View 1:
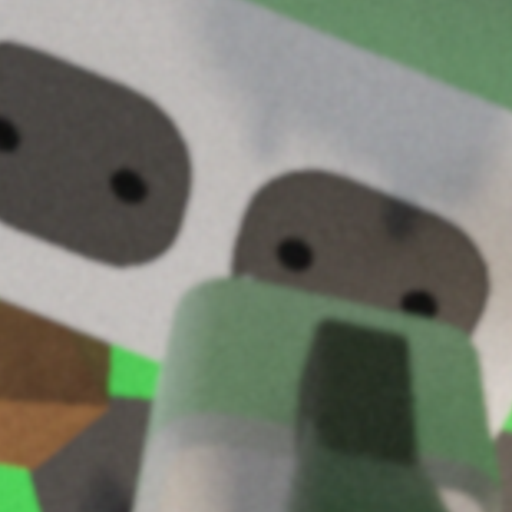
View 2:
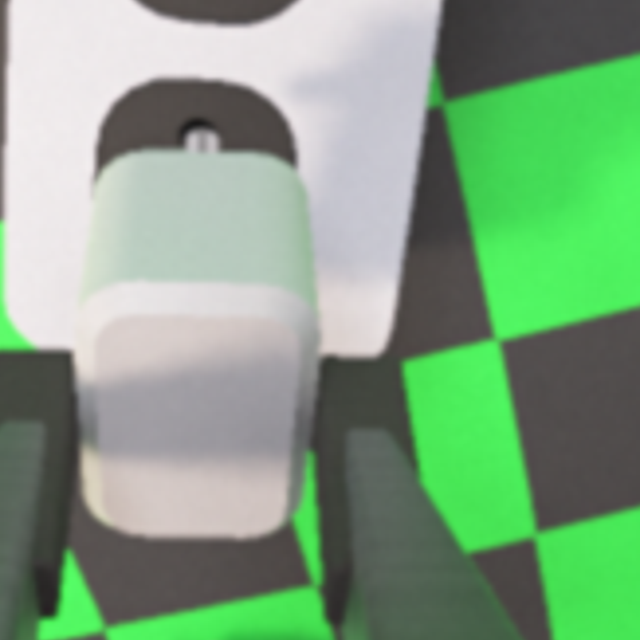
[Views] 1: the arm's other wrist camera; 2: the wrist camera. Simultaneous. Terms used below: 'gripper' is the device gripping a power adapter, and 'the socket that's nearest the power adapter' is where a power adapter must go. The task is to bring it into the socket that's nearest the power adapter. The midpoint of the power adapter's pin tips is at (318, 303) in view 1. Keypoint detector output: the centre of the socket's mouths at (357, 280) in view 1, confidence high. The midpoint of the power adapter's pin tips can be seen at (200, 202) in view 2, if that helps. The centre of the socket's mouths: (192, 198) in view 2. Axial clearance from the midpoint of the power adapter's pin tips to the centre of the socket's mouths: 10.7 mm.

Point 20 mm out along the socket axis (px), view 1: (324, 360)
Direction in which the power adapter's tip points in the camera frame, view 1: [-0.01, -0.65, 0.76]
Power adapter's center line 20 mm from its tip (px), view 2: (198, 292)
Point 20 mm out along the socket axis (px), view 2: (184, 252)
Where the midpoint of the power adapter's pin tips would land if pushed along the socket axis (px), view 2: (204, 175)
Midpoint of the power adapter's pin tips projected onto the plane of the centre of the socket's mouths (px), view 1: (336, 262)

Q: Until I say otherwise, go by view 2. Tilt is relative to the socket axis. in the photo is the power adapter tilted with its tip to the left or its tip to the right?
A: left

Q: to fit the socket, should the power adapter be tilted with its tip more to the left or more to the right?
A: right

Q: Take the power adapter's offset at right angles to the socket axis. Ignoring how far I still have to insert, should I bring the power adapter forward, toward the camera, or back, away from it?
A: I should bring it back.

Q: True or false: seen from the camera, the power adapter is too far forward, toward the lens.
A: True

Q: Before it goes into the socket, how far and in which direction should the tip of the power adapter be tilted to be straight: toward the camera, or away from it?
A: 12° away from the camera

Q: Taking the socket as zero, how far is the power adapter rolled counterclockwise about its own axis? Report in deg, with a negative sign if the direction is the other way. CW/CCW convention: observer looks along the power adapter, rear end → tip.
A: 3
